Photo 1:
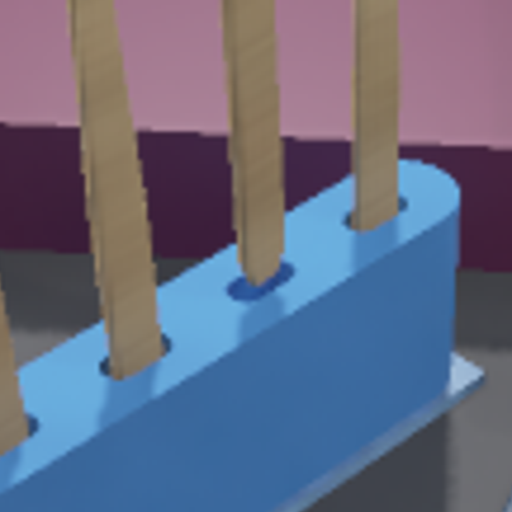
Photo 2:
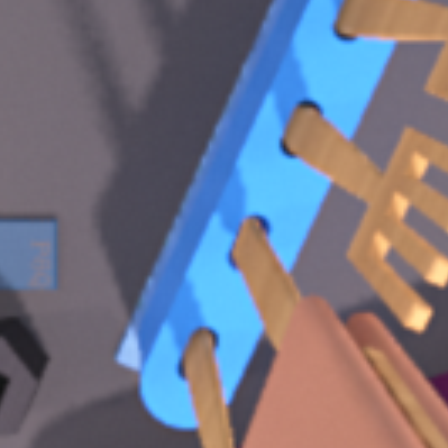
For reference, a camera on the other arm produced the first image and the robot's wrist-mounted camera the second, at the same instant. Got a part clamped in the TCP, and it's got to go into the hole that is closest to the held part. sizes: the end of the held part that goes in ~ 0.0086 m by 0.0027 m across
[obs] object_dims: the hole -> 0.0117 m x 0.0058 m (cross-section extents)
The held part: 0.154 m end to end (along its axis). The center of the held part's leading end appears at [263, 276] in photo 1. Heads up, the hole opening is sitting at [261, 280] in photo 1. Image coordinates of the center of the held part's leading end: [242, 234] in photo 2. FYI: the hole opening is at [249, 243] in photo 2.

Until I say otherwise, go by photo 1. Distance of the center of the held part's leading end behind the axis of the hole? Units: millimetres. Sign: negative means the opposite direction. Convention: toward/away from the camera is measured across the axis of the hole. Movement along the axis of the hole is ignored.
-2.5
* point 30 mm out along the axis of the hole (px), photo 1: [250, 99]
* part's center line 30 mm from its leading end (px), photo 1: [252, 92]
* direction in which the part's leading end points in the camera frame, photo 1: [-0.01, 0.64, 0.76]
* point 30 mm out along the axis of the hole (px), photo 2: [265, 276]
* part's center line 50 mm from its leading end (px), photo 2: [272, 292]
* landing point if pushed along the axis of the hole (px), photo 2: [241, 232]
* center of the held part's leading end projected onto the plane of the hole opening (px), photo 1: [264, 291]
